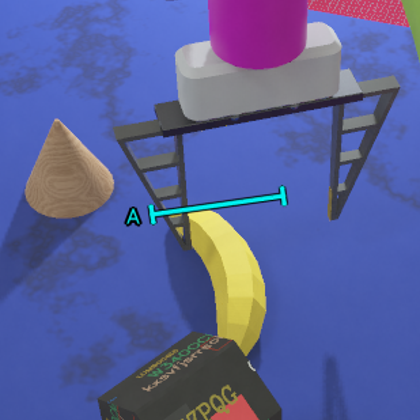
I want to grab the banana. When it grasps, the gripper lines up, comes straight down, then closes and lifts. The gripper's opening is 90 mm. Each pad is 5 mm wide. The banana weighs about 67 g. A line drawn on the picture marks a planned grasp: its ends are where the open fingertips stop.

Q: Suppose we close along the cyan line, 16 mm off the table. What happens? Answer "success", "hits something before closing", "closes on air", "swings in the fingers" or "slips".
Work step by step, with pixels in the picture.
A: Open fingertips: (152, 214) and (283, 195)
Way in: clear.
The fingers overlap it by 5 mm from their tips.
They meet a corner or a slope.
That's too steep for friction to hold.
Answer: slips
